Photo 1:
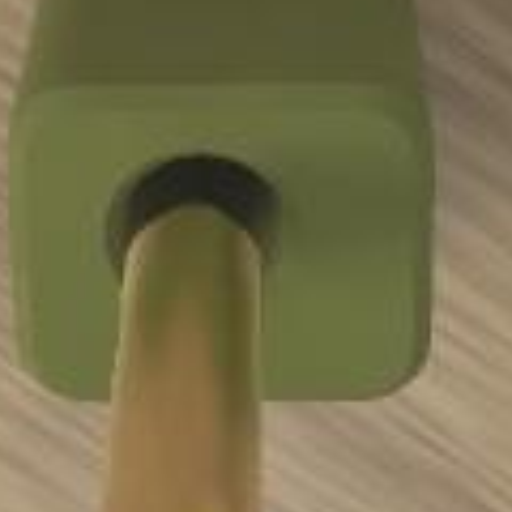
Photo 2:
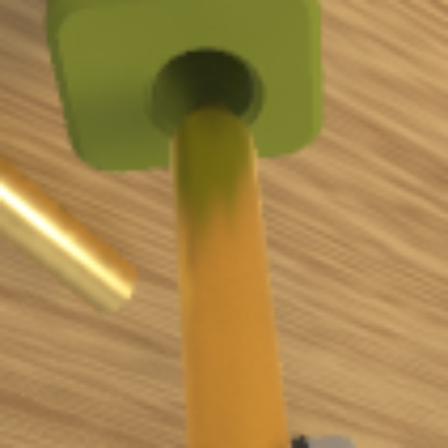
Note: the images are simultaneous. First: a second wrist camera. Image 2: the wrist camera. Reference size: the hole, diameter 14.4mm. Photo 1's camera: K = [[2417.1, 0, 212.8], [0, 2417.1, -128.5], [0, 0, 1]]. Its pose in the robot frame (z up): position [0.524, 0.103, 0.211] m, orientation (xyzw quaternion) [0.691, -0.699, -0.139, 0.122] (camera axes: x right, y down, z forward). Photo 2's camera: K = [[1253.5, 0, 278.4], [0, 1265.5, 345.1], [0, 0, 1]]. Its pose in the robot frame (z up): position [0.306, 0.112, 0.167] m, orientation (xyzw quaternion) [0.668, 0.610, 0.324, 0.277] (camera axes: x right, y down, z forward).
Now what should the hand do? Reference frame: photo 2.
Move the grasped pin 1.6 mm toward the camera. Then guide it straight in.

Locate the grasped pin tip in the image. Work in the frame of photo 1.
[195, 229]

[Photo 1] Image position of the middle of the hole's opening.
[202, 235]

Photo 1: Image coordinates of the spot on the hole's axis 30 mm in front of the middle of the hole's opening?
[192, 437]

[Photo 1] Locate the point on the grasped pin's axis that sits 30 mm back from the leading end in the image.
[185, 432]

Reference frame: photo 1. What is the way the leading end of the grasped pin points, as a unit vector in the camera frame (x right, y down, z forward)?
[0.02, -0.36, 0.93]

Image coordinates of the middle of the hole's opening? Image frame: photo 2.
[203, 97]

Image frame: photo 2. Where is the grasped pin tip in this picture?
[209, 114]

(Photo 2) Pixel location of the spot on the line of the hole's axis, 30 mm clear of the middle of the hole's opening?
[217, 253]

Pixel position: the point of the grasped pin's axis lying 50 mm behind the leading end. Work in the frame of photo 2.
[234, 400]

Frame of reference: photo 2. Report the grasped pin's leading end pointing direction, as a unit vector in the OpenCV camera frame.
[-0.09, -0.77, 0.64]

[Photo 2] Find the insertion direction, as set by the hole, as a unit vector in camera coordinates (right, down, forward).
[-0.10, -0.77, 0.64]

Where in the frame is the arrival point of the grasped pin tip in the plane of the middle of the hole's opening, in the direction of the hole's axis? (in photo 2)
[208, 106]

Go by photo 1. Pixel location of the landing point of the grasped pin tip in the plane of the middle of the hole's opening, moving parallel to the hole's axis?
[196, 219]
